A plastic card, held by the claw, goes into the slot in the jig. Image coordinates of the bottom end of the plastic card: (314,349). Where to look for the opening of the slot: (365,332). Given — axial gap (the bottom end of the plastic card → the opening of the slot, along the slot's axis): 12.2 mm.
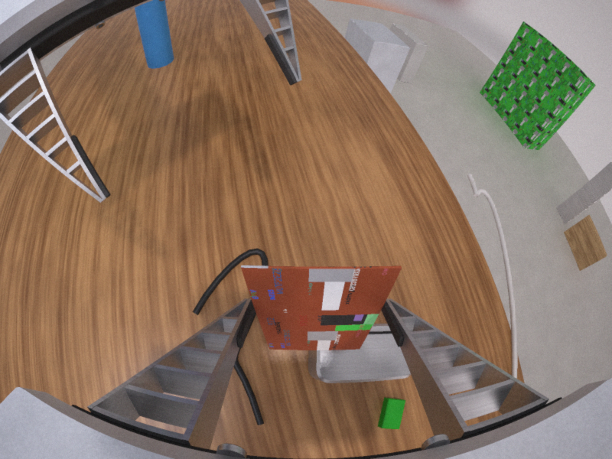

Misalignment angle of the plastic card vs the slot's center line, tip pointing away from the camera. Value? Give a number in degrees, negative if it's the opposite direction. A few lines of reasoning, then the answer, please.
Tip at (314,349)
50 mm back along its center line: (318,314)
If it were straight, that would be at (335,345)
The difference has a component of 7.9 px towards the camera
At about 2.28 px/mm, that's 7.9 / 2.28 = 3.5 mm
Its tail end leans asin(3.5 / 50) = 4° that way, so its tip points away from the camera
Final answer: 4
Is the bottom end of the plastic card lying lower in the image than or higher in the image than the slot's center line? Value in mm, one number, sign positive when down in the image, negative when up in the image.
2.0
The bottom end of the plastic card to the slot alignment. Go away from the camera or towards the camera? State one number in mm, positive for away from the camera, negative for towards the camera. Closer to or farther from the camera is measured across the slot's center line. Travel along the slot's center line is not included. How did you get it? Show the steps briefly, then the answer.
Tip at (314,349), slot at (365,332)
Gap along the axis ≈ 12.2 mm
Pushed straight in, it lands at (311,350)
Its miss has a component of 56.9 px towards the camera
Scale that way ≈ 1.47 px/mm
Offset = 56.9 / 1.47 = 38.7 mm
Final answer: 38.7
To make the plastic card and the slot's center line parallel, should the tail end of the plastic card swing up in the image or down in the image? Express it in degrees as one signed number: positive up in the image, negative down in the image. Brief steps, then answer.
Tip at (314,349)
50 mm back along its center line: (318,314)
If it were straight, that would be at (335,345)
The difference has a component of 33.9 px up in the image
At about 2.29 px/mm, that's 33.9 / 2.29 = 14.8 mm
Its tail end leans asin(14.8 / 50) = 17° that way, so its tip points down in the image
Final answer: -17
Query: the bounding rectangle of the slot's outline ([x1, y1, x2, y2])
[327, 330, 400, 333]
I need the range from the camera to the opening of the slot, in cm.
18.8 cm
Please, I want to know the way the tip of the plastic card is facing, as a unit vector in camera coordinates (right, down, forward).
[0.00, 0.69, 0.73]
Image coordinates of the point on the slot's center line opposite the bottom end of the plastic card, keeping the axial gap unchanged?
(372,330)
